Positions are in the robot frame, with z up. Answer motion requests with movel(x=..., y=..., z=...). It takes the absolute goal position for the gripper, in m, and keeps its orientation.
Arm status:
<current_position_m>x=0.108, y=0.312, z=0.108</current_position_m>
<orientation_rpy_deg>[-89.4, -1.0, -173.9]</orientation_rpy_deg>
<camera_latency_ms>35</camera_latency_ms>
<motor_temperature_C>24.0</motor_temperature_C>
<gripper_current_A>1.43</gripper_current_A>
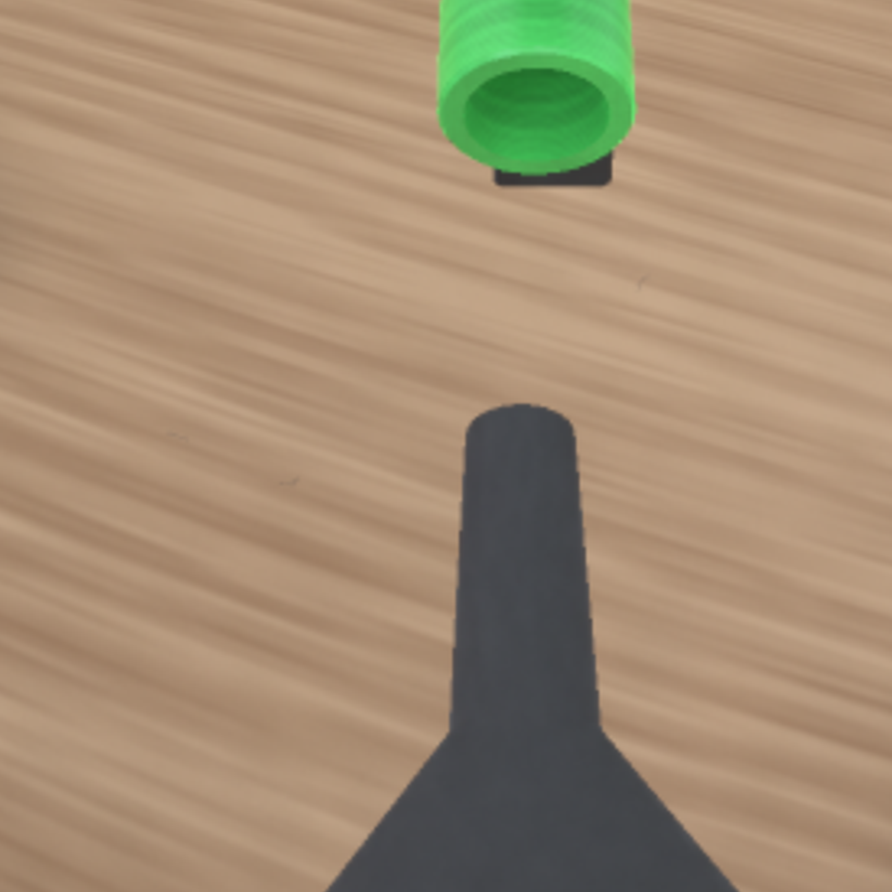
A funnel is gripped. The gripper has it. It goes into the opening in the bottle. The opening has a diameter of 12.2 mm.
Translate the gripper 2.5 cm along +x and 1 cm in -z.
movel(x=0.133, y=0.312, z=0.098)
